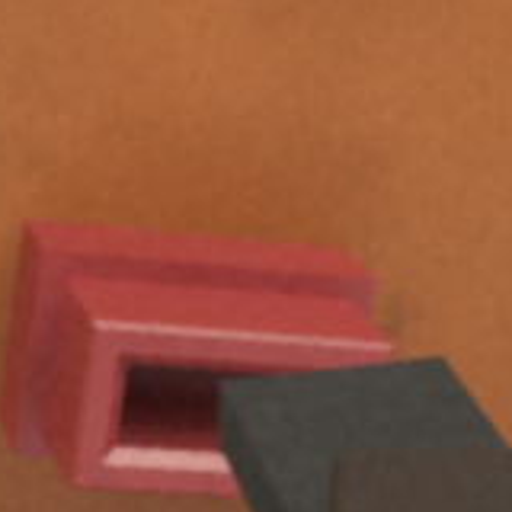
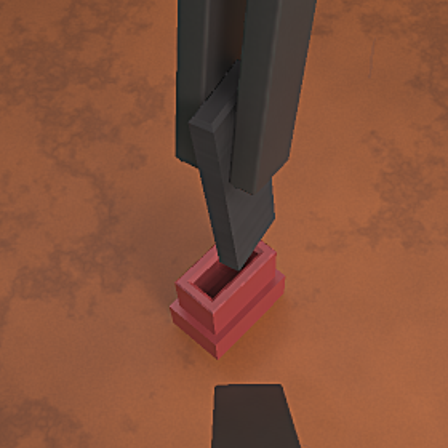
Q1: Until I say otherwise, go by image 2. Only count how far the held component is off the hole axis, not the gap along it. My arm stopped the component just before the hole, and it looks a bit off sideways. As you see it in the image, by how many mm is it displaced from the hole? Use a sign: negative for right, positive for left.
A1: -5.6 mm
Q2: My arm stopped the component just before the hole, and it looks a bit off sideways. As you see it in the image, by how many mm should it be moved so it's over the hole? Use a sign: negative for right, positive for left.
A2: +5.6 mm
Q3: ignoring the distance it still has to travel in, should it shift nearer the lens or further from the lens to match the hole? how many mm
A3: further from the lens, 6.3 mm
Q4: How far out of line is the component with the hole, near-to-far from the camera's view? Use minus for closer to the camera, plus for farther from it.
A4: -6.3 mm
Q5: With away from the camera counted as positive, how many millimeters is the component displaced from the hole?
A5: -6.3 mm
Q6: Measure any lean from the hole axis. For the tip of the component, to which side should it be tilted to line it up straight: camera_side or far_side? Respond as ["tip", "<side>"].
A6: ["tip", "far_side"]
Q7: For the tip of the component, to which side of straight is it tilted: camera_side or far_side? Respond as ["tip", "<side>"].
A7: ["tip", "camera_side"]
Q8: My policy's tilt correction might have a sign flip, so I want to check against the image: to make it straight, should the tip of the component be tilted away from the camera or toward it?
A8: The tip should be tilted away from the camera.
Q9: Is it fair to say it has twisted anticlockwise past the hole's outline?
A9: Yes
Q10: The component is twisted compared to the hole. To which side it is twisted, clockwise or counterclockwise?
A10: Counterclockwise
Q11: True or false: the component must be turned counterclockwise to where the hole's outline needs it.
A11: False
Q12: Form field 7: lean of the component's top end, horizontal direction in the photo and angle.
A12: Left, 5°
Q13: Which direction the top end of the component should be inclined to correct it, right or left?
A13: It should be inclined to the right.
